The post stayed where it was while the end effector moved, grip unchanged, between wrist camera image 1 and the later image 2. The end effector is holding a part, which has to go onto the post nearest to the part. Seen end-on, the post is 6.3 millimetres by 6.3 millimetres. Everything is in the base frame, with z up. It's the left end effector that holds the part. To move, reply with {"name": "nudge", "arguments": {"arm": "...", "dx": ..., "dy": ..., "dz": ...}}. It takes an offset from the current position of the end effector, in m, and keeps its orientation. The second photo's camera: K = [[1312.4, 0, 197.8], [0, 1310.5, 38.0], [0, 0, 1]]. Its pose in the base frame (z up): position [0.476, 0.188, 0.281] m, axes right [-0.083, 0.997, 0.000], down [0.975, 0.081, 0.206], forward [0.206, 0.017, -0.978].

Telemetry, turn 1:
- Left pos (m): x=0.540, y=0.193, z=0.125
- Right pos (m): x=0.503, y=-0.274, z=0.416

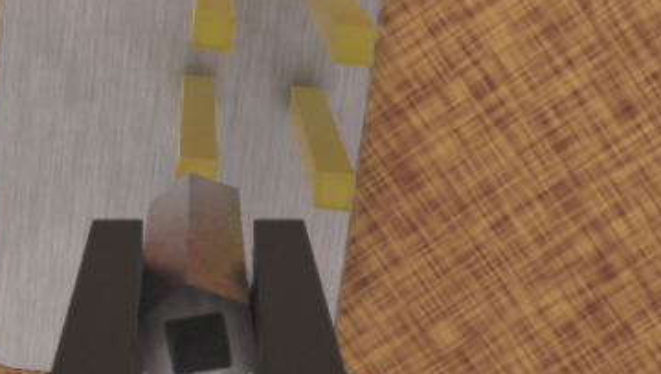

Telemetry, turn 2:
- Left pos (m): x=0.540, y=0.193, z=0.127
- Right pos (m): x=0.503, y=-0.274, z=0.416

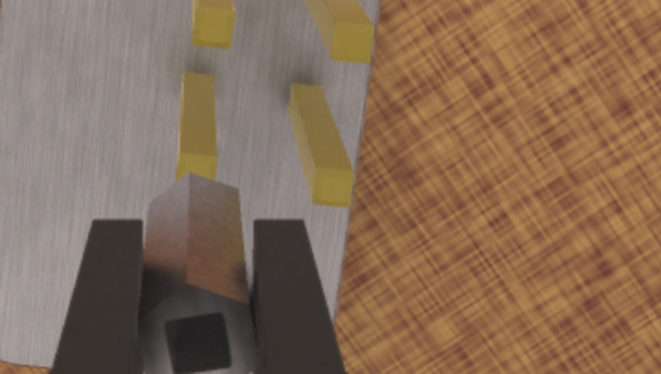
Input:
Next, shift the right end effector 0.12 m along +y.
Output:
{"name": "nudge", "arguments": {"arm": "right", "dx": 0.000, "dy": 0.120, "dz": 0.000}}

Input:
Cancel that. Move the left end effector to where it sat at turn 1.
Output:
{"name": "nudge", "arguments": {"arm": "left", "dx": 0.000, "dy": 0.000, "dz": -0.002}}
